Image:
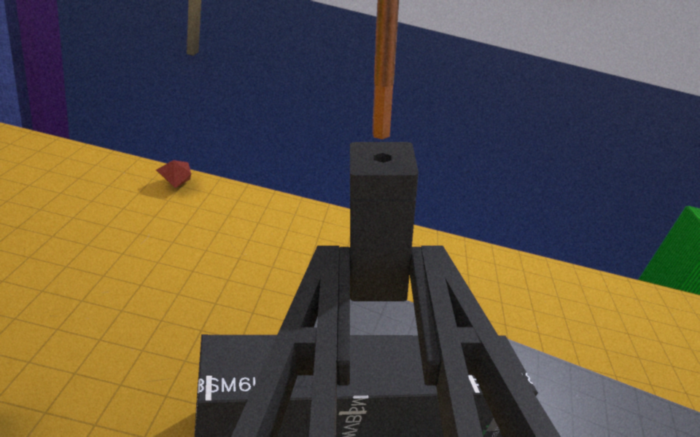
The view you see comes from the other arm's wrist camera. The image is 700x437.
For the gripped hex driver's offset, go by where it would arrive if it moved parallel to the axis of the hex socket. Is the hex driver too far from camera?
No
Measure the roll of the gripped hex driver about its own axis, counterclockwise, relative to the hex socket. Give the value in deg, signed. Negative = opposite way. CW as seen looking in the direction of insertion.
5
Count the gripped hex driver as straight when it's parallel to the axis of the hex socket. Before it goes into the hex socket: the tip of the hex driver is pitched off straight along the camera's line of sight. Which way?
Away from the lens
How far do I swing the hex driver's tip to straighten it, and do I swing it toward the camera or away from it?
4°, toward the camera
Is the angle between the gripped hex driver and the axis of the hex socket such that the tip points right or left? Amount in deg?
Left, 1°
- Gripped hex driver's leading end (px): (380, 135)
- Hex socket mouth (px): (382, 157)
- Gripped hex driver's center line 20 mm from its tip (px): (387, 22)
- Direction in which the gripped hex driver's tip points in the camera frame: [-0.01, 0.78, 0.63]
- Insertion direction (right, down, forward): [0.00, 0.82, 0.58]
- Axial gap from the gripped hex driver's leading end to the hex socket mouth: 5.1 mm
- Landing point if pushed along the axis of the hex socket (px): (379, 160)
